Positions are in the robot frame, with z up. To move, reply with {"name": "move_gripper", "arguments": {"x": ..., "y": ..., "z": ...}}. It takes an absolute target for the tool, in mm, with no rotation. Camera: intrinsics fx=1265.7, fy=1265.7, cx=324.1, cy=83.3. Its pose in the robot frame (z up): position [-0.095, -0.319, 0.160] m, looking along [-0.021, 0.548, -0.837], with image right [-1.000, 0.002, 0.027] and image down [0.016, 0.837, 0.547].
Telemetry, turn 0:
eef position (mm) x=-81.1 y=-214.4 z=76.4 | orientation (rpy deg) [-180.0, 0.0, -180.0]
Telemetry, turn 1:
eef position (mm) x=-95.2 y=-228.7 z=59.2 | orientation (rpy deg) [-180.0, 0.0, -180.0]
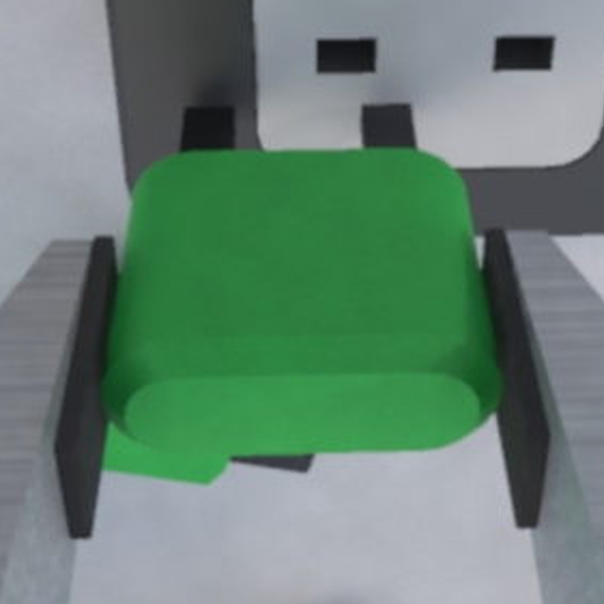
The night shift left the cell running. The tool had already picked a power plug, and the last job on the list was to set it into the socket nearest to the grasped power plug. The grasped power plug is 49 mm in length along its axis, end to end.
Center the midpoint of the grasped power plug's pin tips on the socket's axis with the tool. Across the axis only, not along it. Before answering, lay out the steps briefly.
Now at x=-95.2 y=-228.7 z=59.2
Move by x=-17.1 y=-7.7 z=0.0
x: -95.2 - 17.1 = -112.3
y: -228.7 - 7.7 = -236.4
z: 59.2 + 0.0 = 59.2
So: {"name": "move_gripper", "arguments": {"x": -112.3, "y": -236.4, "z": 59.2}}
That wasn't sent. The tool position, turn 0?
x=-81.1 y=-214.4 z=76.4
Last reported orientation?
[-180.0, 0.0, -180.0]
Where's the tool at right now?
x=-95.2 y=-228.7 z=59.2
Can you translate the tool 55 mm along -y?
{"name": "move_gripper", "arguments": {"x": -95.2, "y": -283.7, "z": 59.2}}
